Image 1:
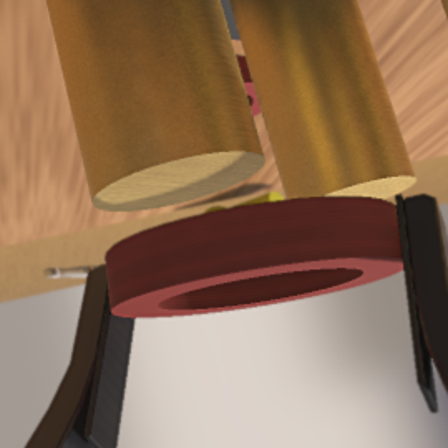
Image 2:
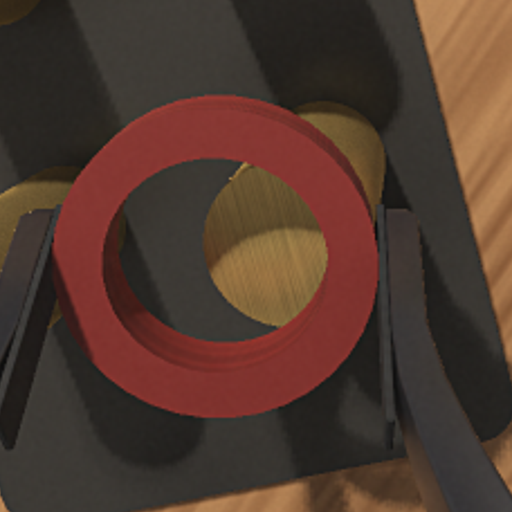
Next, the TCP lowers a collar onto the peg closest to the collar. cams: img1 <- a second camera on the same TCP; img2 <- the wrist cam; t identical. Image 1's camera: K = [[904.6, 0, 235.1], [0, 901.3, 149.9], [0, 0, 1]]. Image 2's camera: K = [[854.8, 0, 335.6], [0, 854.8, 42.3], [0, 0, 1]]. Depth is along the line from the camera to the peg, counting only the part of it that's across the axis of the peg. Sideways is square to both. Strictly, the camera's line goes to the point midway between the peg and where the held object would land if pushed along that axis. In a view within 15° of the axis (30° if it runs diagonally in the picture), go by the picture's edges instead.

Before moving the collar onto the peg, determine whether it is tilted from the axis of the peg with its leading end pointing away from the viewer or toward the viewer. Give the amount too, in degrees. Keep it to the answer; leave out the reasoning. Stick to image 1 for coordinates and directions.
0.8 degrees away
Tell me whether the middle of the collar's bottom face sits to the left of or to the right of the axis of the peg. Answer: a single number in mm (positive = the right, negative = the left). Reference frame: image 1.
8.2
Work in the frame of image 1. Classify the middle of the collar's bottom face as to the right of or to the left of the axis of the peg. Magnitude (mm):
8.2 mm right
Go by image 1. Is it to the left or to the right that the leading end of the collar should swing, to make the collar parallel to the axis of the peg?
left
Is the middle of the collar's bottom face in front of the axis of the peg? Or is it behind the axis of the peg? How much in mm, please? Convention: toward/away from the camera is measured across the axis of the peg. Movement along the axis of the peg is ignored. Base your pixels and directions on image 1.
1.1 mm behind
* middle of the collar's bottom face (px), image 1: [251, 235]
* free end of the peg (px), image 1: [179, 183]
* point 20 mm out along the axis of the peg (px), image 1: [213, 316]
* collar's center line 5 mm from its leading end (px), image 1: [257, 269]
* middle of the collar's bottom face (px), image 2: [223, 243]
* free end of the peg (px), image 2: [287, 245]
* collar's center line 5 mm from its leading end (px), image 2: [218, 258]
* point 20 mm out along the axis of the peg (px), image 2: [263, 298]
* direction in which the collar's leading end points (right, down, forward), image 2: [0.00, -0.15, 0.99]
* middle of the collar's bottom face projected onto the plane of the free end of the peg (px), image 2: [238, 221]
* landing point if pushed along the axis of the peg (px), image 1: [234, 170]
